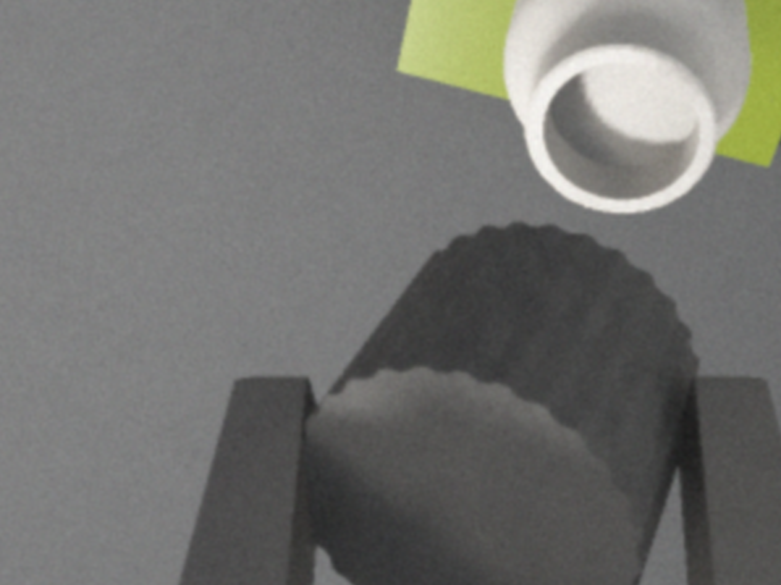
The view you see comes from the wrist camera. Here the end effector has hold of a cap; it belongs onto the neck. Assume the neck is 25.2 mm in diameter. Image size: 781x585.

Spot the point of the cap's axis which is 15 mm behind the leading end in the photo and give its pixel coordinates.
(499, 449)
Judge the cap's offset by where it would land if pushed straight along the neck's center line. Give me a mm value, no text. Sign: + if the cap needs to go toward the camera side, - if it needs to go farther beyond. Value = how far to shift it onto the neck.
3
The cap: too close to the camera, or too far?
Too far
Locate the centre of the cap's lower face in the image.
(546, 358)
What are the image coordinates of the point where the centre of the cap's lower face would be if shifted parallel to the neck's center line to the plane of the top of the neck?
(576, 146)
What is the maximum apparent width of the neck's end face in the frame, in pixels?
185
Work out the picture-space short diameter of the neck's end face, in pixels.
160
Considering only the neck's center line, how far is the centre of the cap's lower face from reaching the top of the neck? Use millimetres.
44 mm
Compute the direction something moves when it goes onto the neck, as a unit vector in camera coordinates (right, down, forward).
[0.12, -0.50, 0.86]
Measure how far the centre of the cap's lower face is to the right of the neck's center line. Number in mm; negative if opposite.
-6
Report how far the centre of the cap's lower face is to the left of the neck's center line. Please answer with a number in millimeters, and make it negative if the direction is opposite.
6
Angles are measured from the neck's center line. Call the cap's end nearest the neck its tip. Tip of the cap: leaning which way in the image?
Right
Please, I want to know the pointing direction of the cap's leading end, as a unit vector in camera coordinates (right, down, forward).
[0.33, -0.43, 0.84]
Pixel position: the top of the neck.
(620, 133)
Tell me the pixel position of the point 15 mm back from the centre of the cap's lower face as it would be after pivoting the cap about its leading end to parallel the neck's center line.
(532, 460)
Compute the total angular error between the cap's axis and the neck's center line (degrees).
13
